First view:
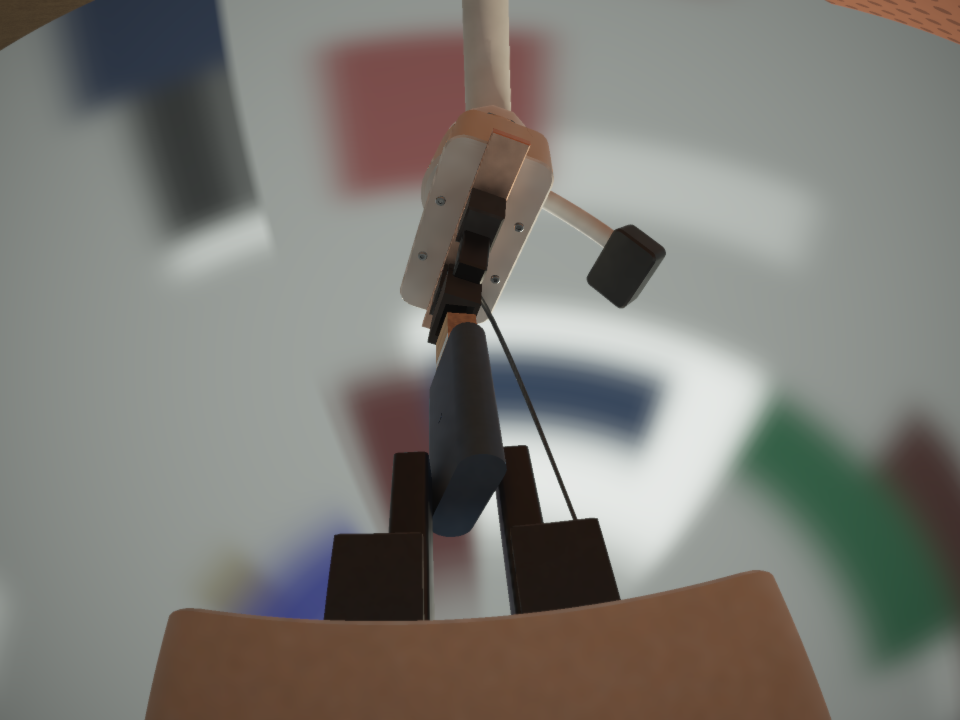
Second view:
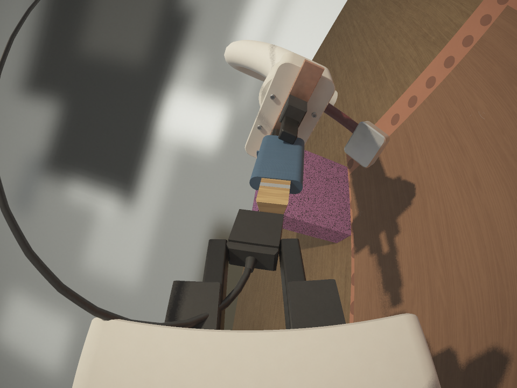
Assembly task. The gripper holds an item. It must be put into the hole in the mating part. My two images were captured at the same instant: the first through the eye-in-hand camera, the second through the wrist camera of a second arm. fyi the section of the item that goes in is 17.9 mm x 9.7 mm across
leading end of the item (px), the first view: [454, 330]
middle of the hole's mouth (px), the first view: [453, 323]
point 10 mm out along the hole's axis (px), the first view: [451, 337]
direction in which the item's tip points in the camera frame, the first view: [-0.08, -0.59, 0.80]
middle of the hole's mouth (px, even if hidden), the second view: [261, 222]
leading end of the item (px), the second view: [271, 209]
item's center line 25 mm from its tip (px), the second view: [276, 181]
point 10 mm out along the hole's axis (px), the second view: [264, 210]
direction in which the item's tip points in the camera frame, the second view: [-0.17, 0.67, -0.72]
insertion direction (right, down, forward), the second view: [-0.18, 0.59, -0.78]
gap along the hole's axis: 1.2 cm
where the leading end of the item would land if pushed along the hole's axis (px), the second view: [268, 223]
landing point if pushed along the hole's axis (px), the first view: [456, 315]

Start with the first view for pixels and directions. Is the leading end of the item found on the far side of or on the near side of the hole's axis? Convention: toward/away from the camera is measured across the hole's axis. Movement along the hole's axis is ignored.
near side

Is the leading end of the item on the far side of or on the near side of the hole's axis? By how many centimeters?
0.4 cm to the near side

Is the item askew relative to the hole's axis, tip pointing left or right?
left

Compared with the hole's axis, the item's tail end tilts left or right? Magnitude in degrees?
5° right

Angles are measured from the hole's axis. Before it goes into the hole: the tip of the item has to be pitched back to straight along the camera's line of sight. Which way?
Away from the lens

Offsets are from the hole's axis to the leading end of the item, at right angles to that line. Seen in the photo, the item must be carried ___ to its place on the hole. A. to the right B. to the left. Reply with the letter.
B

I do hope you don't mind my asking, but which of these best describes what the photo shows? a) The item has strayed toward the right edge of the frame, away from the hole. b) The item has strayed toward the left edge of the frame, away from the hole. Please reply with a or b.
a

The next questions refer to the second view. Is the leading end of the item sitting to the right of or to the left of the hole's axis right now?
right

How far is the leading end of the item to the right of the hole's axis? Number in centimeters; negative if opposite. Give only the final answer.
0.4
